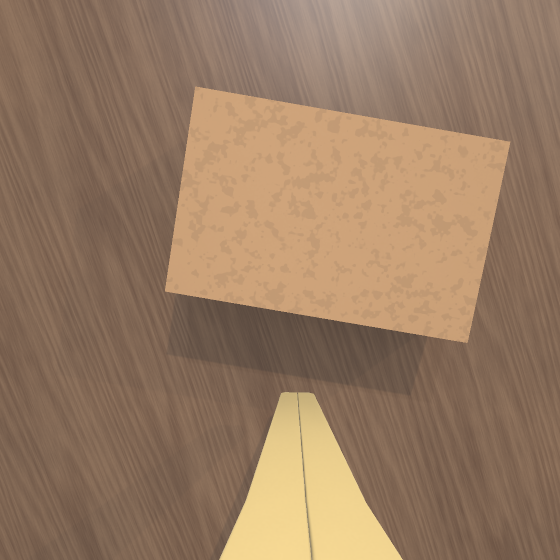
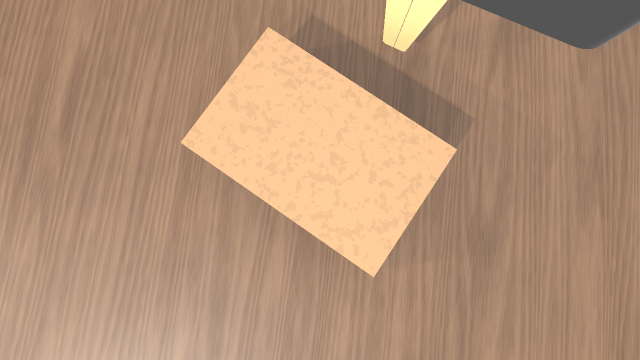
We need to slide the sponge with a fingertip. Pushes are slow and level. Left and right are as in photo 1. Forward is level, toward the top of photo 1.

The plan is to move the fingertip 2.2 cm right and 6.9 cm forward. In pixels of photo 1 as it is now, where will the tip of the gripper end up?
[356, 214]

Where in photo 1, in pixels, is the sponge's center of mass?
[328, 222]

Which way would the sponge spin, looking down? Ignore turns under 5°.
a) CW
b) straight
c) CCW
c

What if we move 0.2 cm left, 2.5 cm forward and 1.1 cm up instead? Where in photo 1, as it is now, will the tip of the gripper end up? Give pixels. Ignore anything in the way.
[294, 340]

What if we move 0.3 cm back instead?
[297, 405]

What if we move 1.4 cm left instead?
[259, 397]

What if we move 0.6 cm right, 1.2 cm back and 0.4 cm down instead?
[312, 423]
